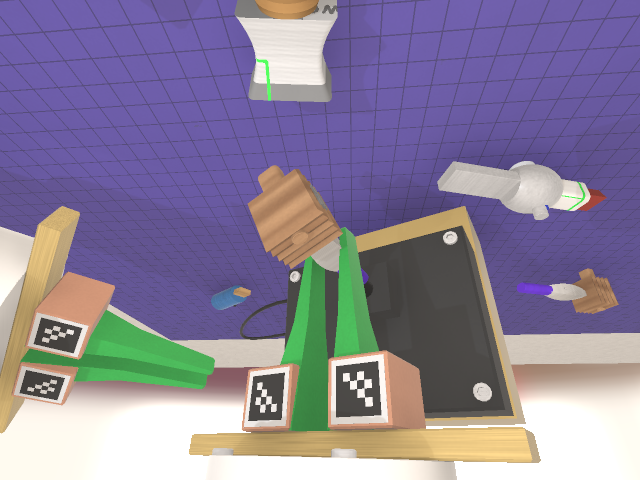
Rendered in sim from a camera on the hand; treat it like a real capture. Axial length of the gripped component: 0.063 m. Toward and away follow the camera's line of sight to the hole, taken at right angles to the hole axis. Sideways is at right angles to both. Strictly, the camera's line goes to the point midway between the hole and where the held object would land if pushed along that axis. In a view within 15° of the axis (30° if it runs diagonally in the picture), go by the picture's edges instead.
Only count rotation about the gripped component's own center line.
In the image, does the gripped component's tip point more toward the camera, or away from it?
Away
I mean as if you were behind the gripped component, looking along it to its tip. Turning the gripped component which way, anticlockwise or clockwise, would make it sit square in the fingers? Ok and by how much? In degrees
Clockwise, 23°
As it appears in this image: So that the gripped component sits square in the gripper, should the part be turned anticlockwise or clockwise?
Clockwise
